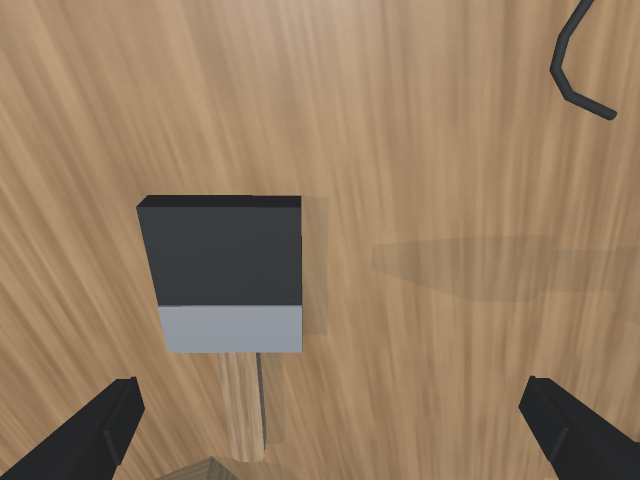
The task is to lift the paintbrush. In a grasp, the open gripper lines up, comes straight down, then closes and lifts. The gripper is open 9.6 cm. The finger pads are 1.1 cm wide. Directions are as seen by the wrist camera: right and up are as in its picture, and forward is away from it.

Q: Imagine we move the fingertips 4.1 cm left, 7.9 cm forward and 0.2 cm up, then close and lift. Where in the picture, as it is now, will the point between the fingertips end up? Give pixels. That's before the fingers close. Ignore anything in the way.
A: (236, 319)

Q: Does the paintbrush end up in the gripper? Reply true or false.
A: true
